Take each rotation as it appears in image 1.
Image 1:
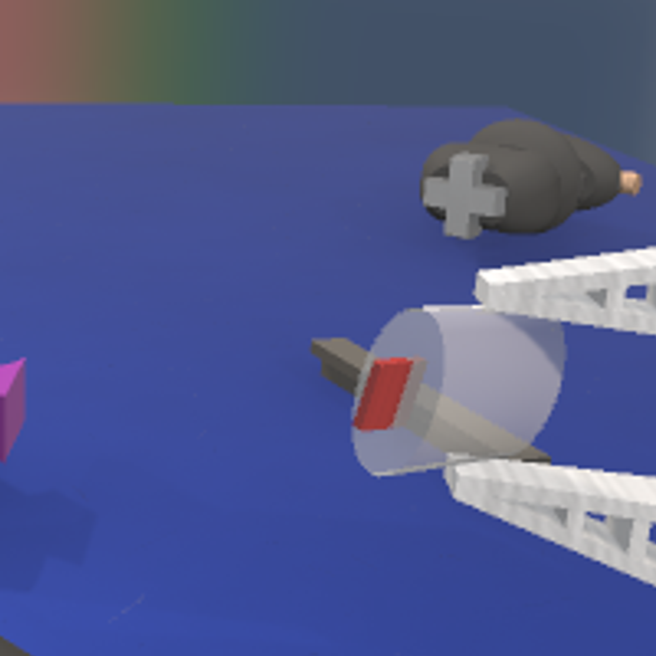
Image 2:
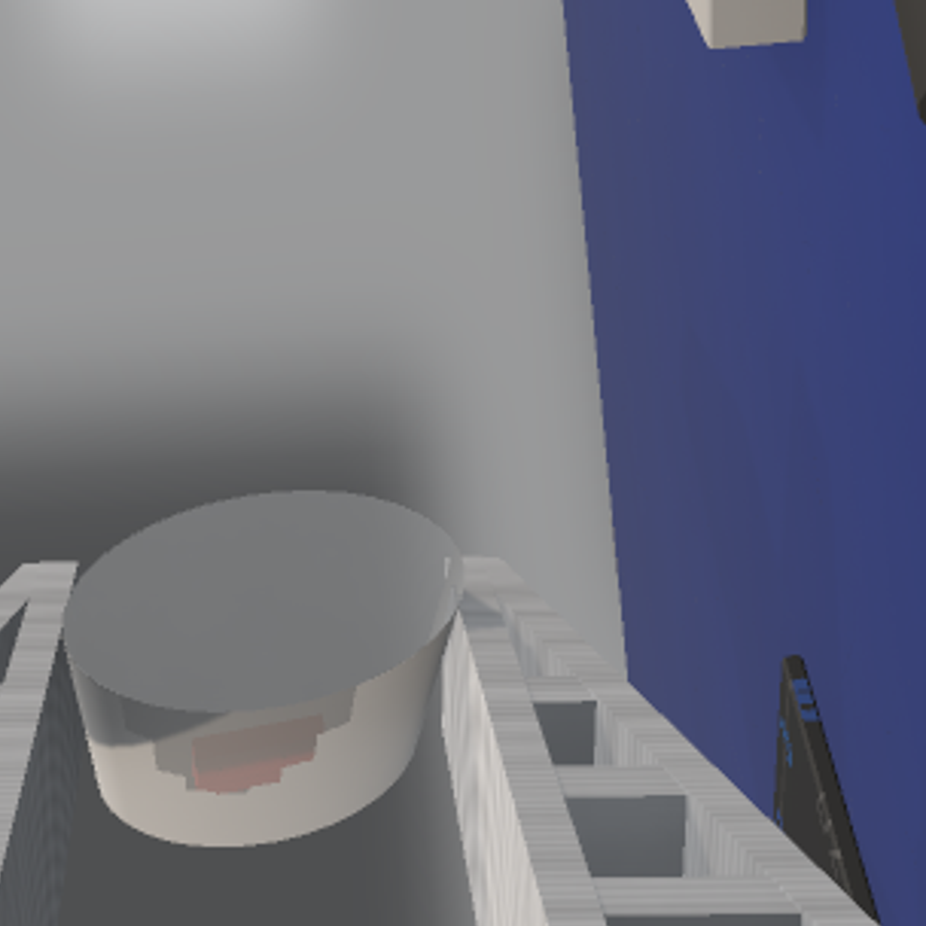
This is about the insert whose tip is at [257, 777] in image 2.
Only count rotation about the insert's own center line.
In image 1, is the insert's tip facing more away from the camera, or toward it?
toward

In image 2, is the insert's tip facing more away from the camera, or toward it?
away

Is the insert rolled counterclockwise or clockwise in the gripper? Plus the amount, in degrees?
clockwise, 10°
